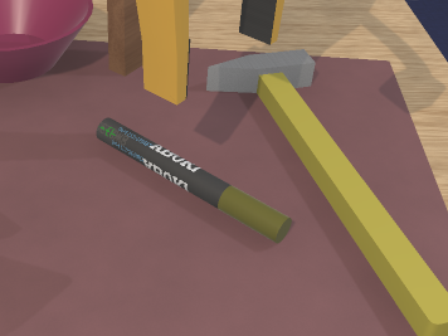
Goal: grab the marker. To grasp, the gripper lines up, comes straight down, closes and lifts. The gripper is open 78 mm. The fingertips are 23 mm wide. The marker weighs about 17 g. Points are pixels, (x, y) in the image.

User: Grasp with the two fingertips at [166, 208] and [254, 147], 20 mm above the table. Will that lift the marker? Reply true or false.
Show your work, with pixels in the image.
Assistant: Way in: clear.
Between the pads: nothing. They close 4 mm short of it.
Answer: false
